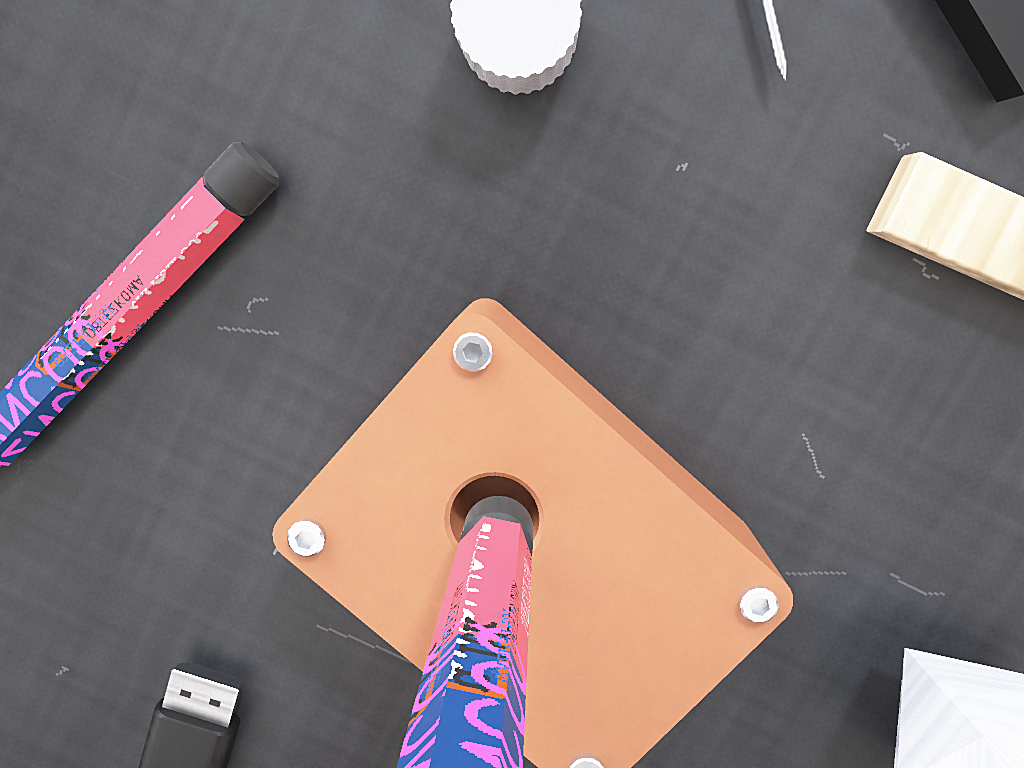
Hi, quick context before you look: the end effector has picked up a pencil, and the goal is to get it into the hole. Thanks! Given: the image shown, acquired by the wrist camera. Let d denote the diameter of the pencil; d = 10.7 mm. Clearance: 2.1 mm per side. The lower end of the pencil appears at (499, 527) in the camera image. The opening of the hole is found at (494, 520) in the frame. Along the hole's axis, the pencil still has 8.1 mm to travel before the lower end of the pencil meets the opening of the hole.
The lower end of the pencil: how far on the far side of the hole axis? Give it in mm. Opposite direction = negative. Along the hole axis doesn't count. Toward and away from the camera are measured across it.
-2
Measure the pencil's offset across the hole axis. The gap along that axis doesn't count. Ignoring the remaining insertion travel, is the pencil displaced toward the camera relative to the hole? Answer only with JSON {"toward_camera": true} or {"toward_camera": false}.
{"toward_camera": true}
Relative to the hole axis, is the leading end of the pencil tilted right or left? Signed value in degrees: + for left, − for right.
0
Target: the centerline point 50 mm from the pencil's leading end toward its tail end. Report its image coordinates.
(471, 700)
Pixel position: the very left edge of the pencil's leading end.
(471, 522)
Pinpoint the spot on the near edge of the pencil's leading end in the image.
(503, 500)
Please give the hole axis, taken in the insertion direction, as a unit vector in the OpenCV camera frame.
[0.03, -0.18, 0.98]
